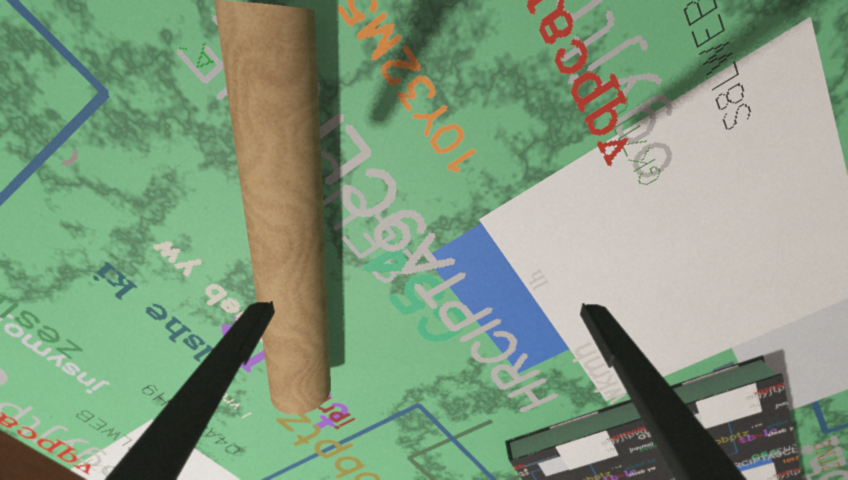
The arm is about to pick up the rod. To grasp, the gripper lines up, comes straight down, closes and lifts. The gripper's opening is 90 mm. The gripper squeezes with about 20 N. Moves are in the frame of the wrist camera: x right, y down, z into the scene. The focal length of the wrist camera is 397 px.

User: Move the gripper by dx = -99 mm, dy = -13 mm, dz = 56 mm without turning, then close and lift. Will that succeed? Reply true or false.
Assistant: false

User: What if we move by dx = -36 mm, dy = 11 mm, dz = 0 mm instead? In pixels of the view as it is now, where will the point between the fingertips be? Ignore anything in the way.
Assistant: (305, 343)

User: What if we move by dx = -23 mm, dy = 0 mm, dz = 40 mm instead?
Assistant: (367, 290)

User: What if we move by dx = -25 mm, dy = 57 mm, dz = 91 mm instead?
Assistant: (377, 387)

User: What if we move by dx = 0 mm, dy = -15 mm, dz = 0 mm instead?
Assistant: (426, 256)

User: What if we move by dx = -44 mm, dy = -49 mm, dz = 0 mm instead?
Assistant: (276, 140)

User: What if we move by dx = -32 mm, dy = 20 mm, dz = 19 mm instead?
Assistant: (331, 356)

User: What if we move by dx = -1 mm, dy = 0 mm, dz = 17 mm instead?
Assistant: (422, 299)
